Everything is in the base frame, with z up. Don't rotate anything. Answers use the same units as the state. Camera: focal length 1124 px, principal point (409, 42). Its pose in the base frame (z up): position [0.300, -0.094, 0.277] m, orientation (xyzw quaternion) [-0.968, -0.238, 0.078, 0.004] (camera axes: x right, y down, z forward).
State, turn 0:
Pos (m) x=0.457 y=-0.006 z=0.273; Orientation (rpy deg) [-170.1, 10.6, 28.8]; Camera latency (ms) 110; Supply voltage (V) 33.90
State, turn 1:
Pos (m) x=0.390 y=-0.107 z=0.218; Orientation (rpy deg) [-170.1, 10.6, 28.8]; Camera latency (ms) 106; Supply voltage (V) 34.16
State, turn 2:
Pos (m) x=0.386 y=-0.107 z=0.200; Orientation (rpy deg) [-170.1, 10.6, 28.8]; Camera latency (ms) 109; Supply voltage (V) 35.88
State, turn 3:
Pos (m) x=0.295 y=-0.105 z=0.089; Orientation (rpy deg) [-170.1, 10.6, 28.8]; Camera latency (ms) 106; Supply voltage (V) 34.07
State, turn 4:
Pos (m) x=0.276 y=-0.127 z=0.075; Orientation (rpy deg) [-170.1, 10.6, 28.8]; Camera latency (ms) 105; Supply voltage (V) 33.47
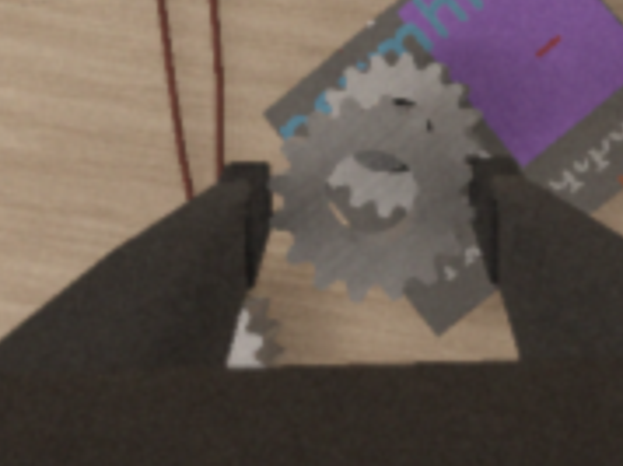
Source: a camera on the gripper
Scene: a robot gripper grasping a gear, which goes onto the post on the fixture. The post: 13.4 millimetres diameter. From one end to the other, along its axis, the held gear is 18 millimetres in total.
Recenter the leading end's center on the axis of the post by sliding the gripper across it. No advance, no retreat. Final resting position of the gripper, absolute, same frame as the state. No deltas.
x=0.271 y=-0.119 z=0.075
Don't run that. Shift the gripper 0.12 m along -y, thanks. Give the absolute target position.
x=0.276 y=-0.247 z=0.075
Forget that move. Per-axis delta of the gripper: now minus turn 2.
x=-0.110 y=-0.020 z=-0.125
